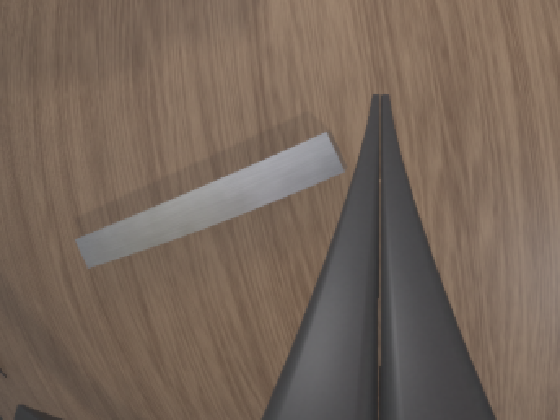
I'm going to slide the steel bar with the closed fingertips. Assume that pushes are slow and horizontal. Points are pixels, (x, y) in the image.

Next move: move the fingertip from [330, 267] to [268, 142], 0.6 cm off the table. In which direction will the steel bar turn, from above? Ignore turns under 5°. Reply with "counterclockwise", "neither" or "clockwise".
counterclockwise
